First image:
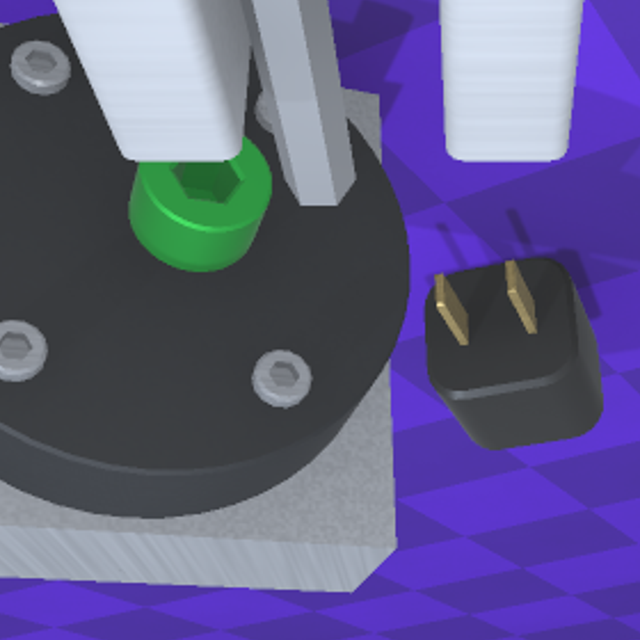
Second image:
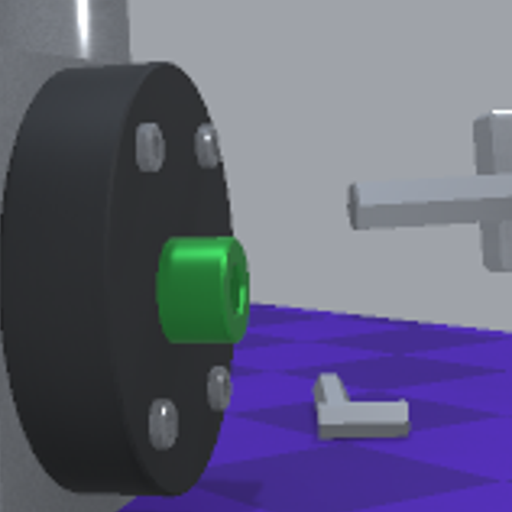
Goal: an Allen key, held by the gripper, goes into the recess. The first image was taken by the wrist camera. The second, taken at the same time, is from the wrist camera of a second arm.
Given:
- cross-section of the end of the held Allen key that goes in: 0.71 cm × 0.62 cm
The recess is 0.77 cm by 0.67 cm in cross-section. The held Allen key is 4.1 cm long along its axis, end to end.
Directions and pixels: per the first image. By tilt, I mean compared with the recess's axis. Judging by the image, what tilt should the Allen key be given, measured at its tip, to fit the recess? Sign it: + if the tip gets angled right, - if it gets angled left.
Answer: -20°
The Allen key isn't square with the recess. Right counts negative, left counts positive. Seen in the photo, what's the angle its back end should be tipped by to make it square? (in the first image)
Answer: -20°
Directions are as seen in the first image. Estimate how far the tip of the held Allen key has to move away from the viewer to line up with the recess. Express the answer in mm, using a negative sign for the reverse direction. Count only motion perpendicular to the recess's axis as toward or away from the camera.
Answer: 8.6
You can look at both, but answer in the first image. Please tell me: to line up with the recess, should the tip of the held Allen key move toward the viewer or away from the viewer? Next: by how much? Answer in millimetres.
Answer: away, 8.6 mm
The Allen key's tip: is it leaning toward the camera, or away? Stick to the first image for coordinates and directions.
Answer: away
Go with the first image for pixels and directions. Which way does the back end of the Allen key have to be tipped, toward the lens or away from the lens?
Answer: Away from the lens
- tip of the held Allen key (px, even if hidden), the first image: (320, 181)
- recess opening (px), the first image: (207, 172)
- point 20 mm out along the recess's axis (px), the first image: (244, 63)
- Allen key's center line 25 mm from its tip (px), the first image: (286, 13)
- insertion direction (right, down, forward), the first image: [-0.36, 0.40, 0.84]
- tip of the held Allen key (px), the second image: (351, 206)
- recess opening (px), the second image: (237, 289)
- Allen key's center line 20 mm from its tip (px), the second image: (501, 197)
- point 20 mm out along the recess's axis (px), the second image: (378, 287)
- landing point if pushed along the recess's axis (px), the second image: (218, 211)
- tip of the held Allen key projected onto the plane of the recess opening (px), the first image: (279, 270)
